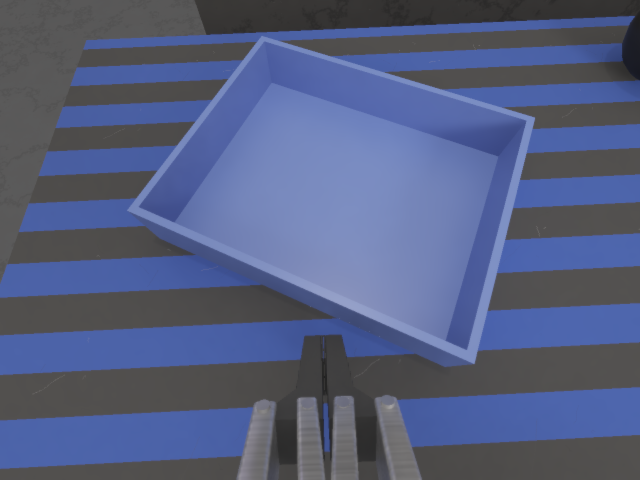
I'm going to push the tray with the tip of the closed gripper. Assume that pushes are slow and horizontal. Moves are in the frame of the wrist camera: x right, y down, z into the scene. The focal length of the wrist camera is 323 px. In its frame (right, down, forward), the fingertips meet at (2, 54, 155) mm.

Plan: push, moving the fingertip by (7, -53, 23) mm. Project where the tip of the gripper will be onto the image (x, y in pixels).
(335, 241)

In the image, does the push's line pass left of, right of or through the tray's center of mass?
Through it

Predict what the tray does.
It slides along with almost no turn.
